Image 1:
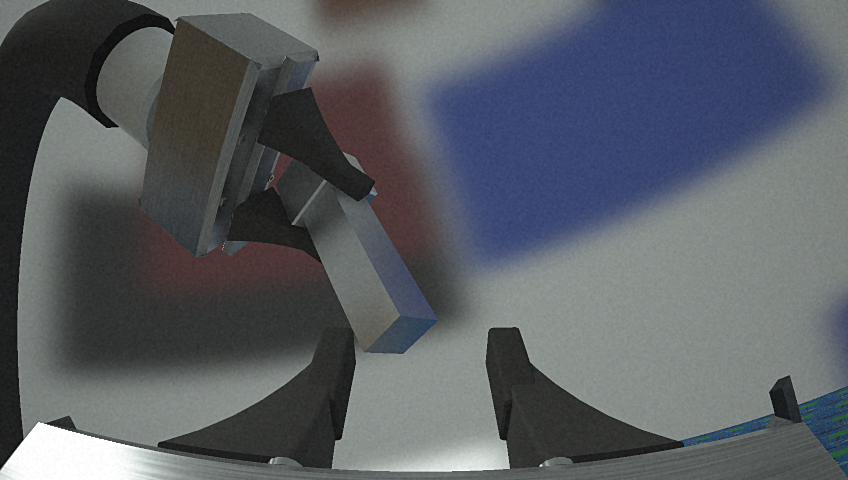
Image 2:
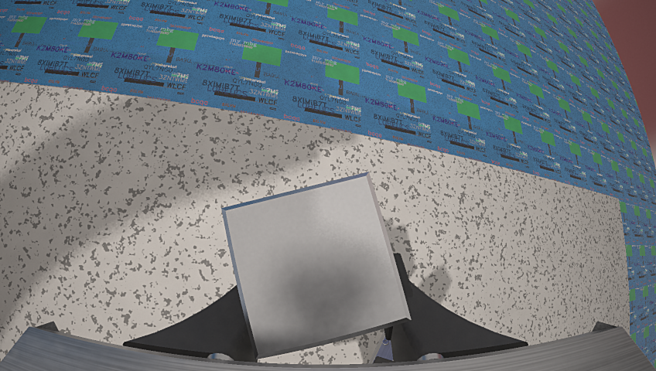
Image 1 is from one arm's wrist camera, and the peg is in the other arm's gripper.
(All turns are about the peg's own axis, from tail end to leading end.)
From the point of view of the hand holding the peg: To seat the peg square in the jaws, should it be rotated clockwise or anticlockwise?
clockwise
